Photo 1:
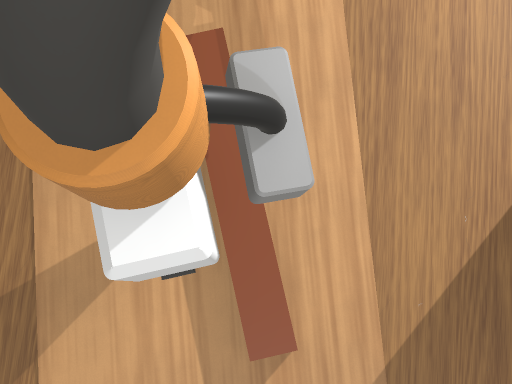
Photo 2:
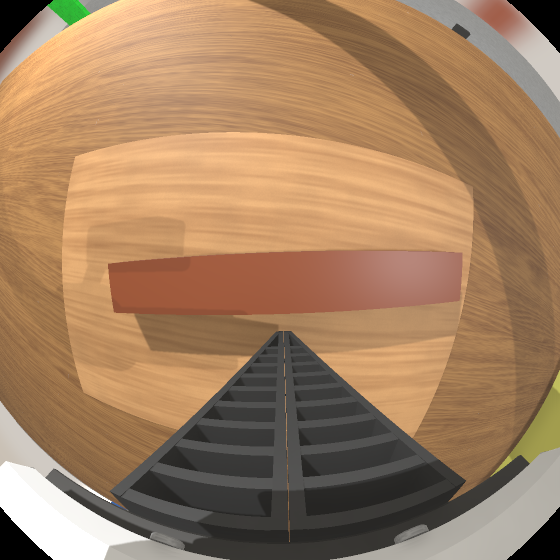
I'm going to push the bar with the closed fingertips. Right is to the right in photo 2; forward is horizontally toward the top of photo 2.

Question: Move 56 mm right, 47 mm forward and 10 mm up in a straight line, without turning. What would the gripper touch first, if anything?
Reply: The bar
